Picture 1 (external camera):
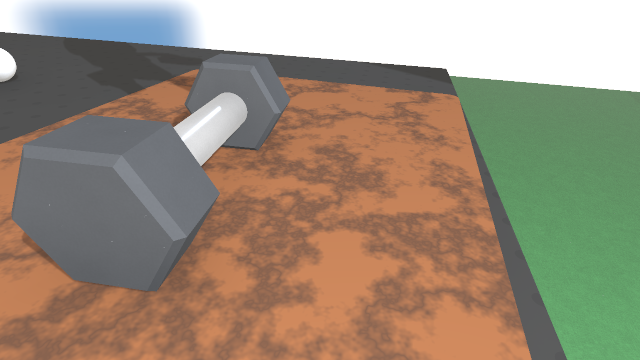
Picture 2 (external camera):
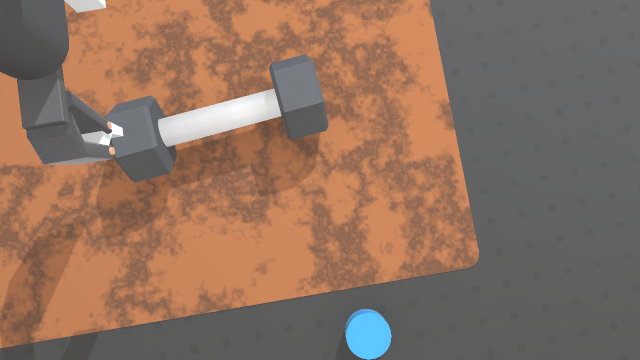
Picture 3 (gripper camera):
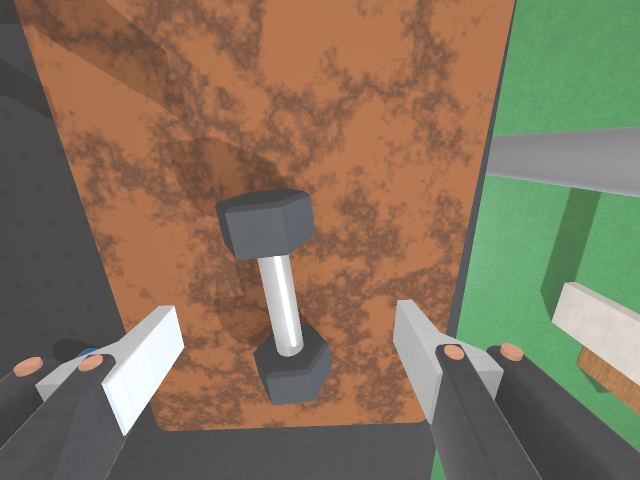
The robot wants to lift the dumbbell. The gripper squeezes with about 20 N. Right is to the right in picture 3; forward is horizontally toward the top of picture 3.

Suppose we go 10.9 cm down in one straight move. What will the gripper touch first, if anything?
The dumbbell
